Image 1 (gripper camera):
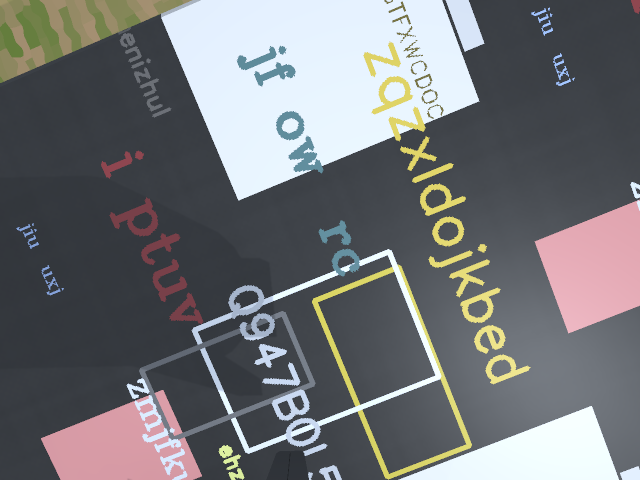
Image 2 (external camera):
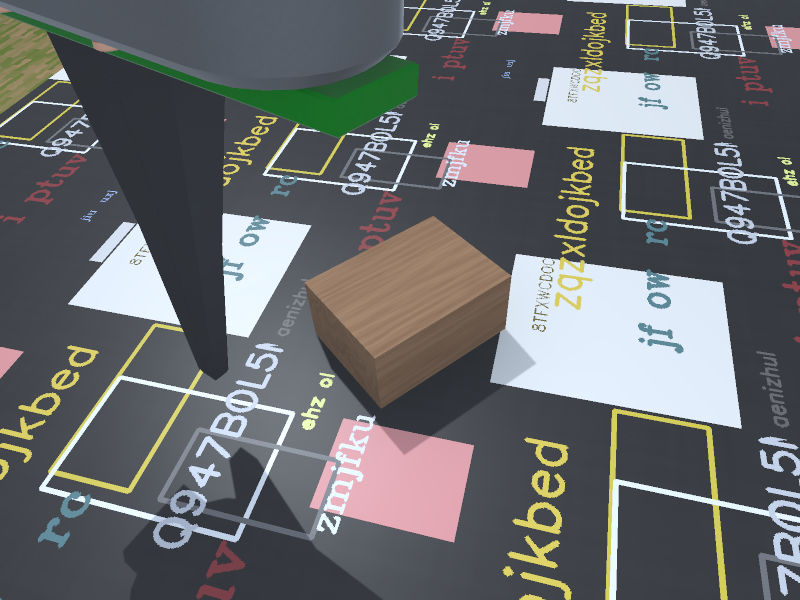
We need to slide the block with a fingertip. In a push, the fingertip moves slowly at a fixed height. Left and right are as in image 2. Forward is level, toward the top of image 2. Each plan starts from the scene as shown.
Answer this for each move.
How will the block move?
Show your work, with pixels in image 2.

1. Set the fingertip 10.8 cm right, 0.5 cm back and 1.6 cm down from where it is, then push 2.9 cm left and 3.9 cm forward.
Center of mass: (408, 306)
Path: (559, 404) to (460, 317)
Looking along the push, its line passes 1.4 cm right of the center of mass.
Pushing on the right turns it counterclockwise.
Answer: It slides, and turns counterclockwise by about 20° (seen from above).

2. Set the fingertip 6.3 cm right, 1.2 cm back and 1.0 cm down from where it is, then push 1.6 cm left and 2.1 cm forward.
Center of mass: (408, 306)
Path: (419, 418) to (370, 364)
Looking along the push, its line passes 2.6 cm left of the center of mass.
Pushing on the left turns it clockwise.
Answer: It slides, and turns clockwise by about 20° (seen from above).

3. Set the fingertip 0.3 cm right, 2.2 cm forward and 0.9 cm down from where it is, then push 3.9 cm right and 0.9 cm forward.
Center of mass: (408, 306)
Path: (244, 336) to (357, 313)
The line of the push goes through the center of mass.
That leaves almost no lever to turn it.
Answer: It slides along with almost no turn.

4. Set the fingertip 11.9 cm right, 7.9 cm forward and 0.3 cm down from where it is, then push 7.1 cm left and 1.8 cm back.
Center of mass: (408, 306)
Path: (553, 207) to (372, 244)
Looking along the push, its line passes 2.8 cm right of the center of mass.
Pushing on the right turns it counterclockwise.
Answer: It slides, and turns counterclockwise by about 35° (seen from above).

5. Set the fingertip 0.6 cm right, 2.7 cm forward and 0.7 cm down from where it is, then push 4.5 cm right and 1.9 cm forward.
Center of mass: (408, 306)
Path: (253, 321) to (382, 279)
Looking along the push, its line passes 1.4 cm left of the center of mass.
Pushing on the left turns it clockwise.
Answer: It slides, and turns clockwise by about 25° (seen from above).

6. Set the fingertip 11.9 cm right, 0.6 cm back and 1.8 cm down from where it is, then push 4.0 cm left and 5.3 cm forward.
Center of mass: (408, 306)
Path: (593, 412) to (457, 295)
Looking along the push, its line passes 2.2 cm right of the center of mass.
Pushing on the right turns it counterclockwise.
Answer: It slides, and turns counterclockwise by about 35° (seen from above).
